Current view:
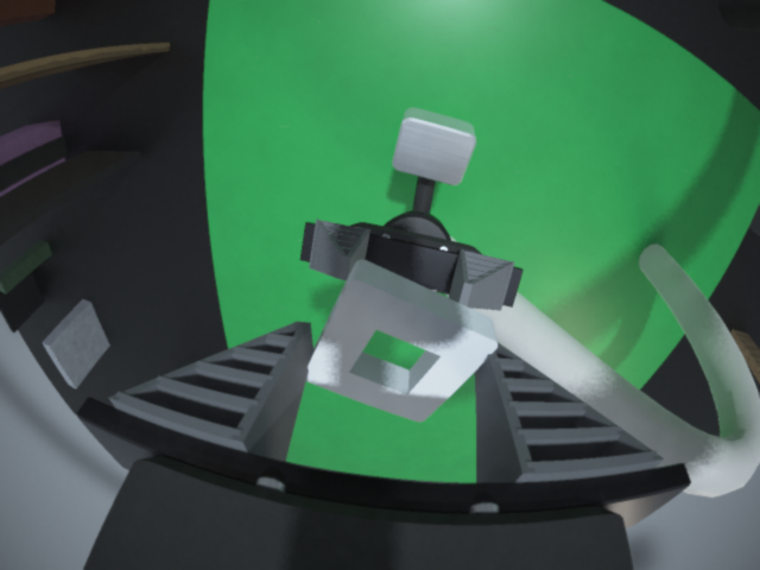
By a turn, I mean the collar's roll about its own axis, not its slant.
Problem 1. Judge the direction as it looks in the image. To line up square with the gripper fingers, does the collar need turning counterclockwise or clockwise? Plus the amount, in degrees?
22° counterclockwise

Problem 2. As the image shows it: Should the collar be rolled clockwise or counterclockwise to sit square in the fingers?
counterclockwise

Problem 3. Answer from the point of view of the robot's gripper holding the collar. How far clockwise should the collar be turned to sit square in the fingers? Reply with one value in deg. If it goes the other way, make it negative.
-22
